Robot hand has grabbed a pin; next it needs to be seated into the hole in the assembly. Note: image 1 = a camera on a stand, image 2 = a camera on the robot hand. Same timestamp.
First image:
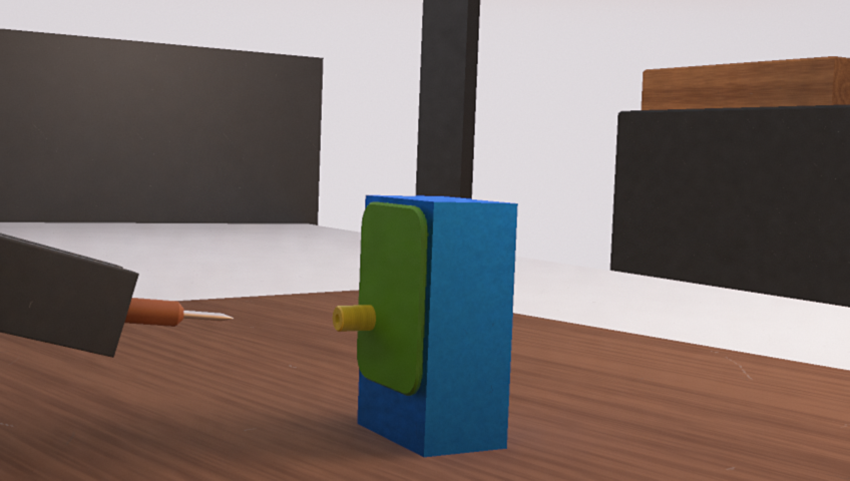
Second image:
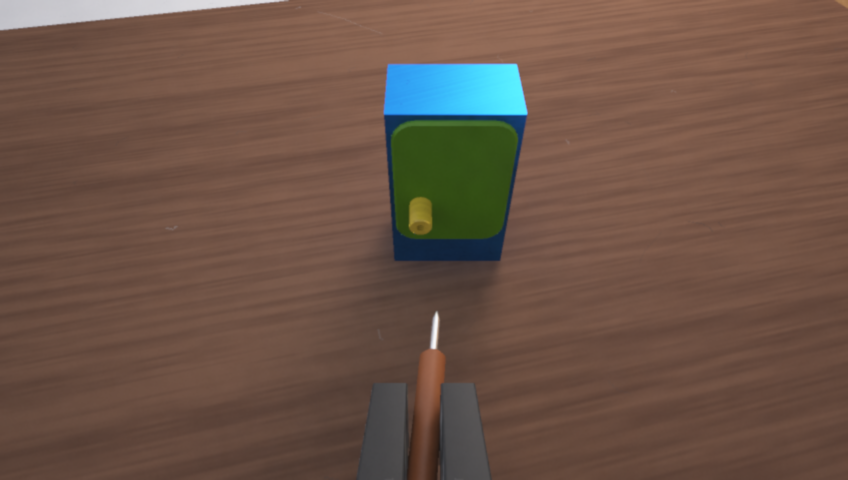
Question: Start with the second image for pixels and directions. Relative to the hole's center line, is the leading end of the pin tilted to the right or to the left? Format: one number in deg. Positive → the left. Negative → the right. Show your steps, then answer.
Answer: Leading end at (436, 311)
30 mm back along its center line: (427, 411)
If it were straight, that would be at (438, 417)
The difference has a component of 11.1 px to the left
At about 4.18 px/mm, that's 11.1 / 4.18 = 2.7 mm
Its rear end leans asin(2.7 / 30) = 5° that way, so its leading end points to the right
=> -5

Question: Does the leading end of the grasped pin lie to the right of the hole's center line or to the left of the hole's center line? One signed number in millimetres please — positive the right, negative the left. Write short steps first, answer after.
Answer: Leading end at (436, 311), hole at (420, 228)
Gap along the axis ≈ 32.7 mm
Pushed straight in, it lands at (435, 224)
Its miss has a component of 14.7 px to the right
Scale that way ≈ 3.11 px/mm
Offset = 14.7 / 3.11 = 4.7 mm
=> 4.7

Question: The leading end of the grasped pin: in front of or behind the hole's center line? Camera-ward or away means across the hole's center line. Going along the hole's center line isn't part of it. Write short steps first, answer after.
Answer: The second image: leading end at (436, 311), hole at (420, 228)
The first image: leading end at (232, 318), hole at (337, 318)
Let g be the gap along the axis, d the offset away from the second image's camera, and s the offset to the right in the second image
s ≈ 4.7 mm
In the second image it looks 23.1 mm out along the axis: 0.75 g + 0.66 d - 0.01 s = 23.1
In the first image it looks -1.2 mm across the axis (down is positive): 0.99 d + 0.14 s = -1.2
Solving: g = 32.5 mm, d = -1.9 mm
=> In front

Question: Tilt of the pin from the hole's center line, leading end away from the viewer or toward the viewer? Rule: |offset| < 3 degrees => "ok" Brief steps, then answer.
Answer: If it were straight, the pin would be seen about 58° from end-on
It's seen about 52° from end-on
Its rear end leans 58 - 52 = 6° toward the viewer, so its leading end points away from the viewer
=> Away

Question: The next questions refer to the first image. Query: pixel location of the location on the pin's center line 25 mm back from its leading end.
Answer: (137, 310)

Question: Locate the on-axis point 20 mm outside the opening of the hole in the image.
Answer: (270, 321)

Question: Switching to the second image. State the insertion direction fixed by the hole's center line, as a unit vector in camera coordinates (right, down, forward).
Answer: [0.00, -0.76, 0.65]

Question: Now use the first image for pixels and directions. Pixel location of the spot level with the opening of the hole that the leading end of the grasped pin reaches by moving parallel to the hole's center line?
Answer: (344, 314)
